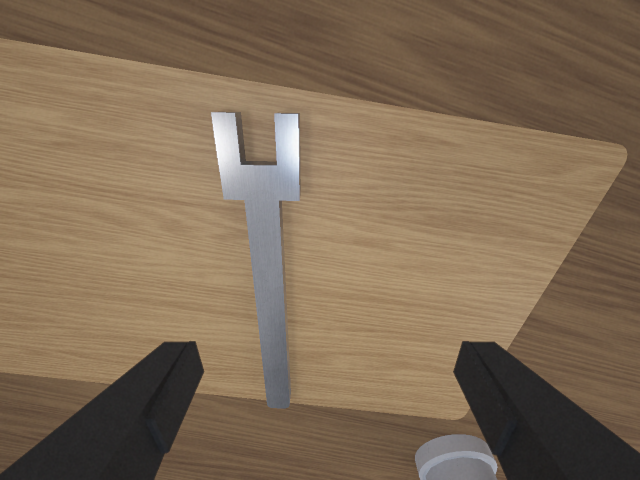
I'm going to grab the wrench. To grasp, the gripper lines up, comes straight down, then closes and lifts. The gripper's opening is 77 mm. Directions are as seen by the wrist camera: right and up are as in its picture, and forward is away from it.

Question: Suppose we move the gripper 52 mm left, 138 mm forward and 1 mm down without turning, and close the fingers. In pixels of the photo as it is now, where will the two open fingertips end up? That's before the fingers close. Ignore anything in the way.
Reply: (209, 285) and (305, 284)

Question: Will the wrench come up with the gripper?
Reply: Yes

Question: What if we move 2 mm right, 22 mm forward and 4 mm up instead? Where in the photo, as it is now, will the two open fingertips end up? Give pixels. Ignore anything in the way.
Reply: (231, 321) and (434, 321)

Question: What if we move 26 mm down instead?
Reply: (200, 441) and (456, 443)
